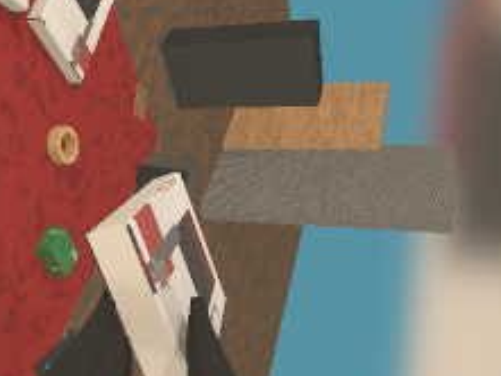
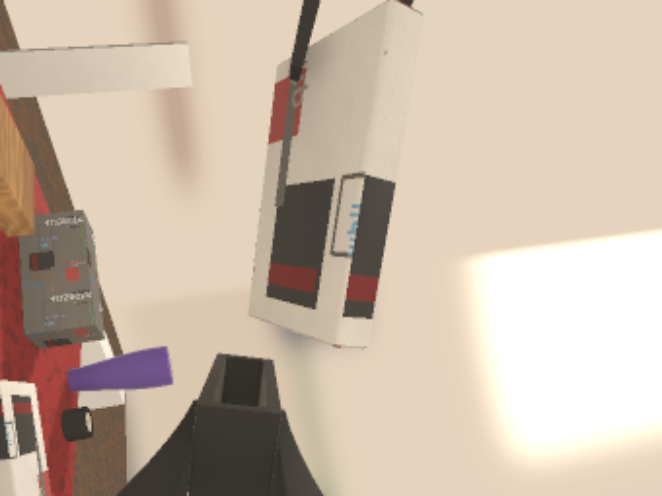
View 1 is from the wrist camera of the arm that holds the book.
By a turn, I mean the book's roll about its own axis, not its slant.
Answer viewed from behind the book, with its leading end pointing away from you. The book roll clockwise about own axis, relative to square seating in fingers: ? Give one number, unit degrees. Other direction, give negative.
-27

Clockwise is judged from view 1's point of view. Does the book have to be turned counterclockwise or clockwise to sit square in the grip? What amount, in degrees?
clockwise, 27°

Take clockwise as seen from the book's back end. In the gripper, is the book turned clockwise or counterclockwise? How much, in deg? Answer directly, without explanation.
counterclockwise, 27°
